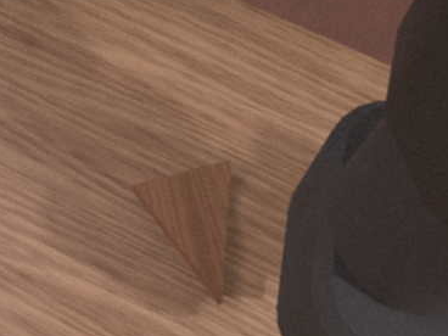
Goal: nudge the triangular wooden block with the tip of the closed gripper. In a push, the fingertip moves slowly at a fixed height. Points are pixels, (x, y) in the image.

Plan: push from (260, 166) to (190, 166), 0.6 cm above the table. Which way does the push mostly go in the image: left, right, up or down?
left

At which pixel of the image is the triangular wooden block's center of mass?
(194, 217)

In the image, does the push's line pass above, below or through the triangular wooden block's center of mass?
Above it

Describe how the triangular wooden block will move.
It slides, and turns counterclockwise by about 40° (seen from above).
